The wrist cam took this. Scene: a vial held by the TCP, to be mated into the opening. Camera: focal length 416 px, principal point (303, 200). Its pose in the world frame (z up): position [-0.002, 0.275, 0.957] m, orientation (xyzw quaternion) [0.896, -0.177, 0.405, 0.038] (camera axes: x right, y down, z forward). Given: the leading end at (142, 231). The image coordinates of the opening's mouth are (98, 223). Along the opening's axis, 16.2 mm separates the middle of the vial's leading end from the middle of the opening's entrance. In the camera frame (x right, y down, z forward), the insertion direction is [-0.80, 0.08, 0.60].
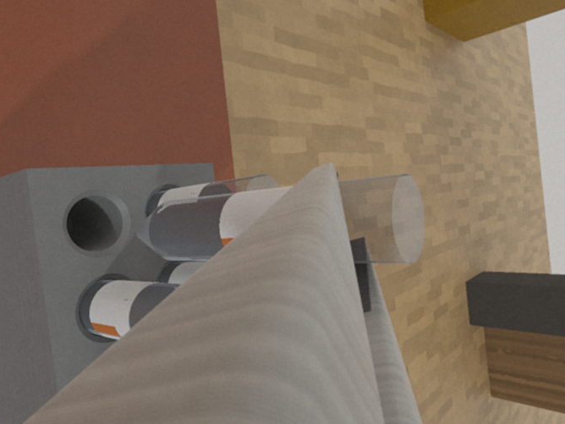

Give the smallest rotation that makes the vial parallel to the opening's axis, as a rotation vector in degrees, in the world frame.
[-1, -2, 0]
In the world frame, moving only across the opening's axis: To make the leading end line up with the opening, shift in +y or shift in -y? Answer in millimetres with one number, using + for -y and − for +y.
-6.1
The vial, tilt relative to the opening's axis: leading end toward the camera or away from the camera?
toward
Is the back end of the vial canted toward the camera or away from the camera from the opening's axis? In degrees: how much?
2° away
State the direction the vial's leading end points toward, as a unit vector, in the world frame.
[-0.12, 0.05, -0.99]
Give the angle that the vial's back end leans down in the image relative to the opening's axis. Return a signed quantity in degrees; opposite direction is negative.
1
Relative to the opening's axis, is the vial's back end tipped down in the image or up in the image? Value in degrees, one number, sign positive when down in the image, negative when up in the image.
1
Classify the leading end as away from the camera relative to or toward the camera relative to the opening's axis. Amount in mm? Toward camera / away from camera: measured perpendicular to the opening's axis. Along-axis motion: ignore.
6.5 mm away
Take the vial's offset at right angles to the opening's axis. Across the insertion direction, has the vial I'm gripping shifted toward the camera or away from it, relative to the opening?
It has shifted away from the camera.
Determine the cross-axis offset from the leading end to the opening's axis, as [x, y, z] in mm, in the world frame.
[-4.8, 6.1, 0.6]
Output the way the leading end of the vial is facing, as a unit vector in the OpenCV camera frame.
[-0.82, 0.07, 0.57]
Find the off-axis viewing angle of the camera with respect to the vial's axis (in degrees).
34
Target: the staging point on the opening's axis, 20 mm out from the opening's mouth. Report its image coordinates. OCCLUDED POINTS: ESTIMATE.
(129, 220)
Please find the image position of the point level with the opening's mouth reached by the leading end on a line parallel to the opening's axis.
(117, 233)
